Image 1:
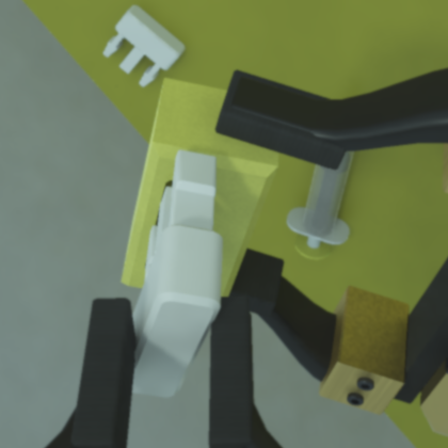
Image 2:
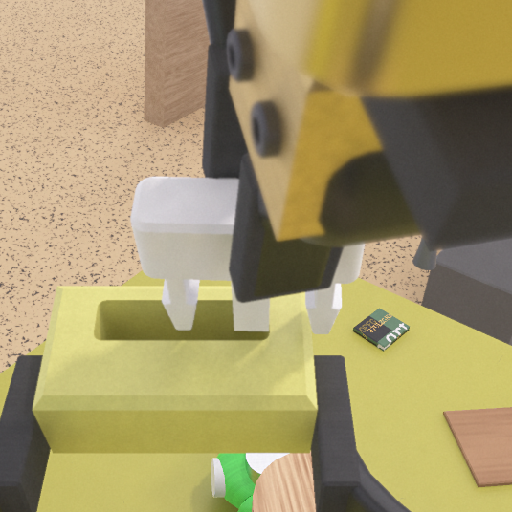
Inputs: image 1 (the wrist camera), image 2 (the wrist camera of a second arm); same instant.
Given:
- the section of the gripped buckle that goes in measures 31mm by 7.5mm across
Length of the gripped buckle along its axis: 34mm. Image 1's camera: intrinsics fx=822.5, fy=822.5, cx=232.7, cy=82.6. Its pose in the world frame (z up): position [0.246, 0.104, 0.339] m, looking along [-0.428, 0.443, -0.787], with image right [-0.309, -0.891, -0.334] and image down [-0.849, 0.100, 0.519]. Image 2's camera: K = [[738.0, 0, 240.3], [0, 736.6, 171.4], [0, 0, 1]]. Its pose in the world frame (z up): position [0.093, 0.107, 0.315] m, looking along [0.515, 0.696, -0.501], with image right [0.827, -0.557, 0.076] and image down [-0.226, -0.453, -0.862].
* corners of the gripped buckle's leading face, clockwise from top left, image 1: (178, 149), (217, 157), (184, 239), (149, 233)
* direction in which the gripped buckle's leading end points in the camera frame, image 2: [0.03, 0.64, 0.77]
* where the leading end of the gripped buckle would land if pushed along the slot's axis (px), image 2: (252, 317)
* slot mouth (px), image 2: (182, 319)
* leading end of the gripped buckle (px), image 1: (181, 197)
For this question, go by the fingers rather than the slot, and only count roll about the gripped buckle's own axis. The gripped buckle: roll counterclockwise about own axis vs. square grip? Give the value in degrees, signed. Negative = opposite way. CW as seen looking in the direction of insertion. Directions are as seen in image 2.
-15.9
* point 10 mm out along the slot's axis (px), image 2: (179, 289)
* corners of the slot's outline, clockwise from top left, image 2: (98, 300), (268, 300), (269, 340), (92, 340)
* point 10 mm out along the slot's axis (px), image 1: (168, 270)
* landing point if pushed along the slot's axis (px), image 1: (182, 192)
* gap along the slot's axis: 1.3 mm
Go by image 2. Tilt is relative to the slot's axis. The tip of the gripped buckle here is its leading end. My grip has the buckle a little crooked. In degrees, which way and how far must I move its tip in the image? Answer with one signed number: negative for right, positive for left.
1.7°
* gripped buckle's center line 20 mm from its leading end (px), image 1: (174, 283)
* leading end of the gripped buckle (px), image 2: (252, 313)
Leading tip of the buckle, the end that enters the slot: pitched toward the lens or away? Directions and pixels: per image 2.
Away
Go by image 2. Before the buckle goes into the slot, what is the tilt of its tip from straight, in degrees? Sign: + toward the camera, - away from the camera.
-2.3°
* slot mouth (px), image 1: (174, 231)
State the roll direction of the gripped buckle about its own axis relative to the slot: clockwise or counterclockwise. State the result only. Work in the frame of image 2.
clockwise
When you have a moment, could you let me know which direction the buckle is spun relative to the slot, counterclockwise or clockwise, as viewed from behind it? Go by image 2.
Clockwise
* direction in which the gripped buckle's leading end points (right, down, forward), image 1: [0.03, -0.69, 0.72]
